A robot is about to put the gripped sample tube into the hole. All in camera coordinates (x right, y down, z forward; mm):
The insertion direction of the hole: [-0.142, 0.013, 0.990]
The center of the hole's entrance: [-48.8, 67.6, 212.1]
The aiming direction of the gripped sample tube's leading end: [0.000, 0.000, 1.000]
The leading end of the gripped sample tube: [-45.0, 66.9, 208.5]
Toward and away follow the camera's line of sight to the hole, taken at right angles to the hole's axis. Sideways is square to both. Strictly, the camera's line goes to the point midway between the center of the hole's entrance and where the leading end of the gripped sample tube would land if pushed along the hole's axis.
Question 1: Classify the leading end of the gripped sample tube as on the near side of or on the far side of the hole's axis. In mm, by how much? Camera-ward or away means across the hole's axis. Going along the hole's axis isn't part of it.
1 mm to the near side

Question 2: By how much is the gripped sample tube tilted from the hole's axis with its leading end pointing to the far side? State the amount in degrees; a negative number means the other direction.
-3

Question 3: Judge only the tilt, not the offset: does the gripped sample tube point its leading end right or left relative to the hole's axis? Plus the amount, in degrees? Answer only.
8° right

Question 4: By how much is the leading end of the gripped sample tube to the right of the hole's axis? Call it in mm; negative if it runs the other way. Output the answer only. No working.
3
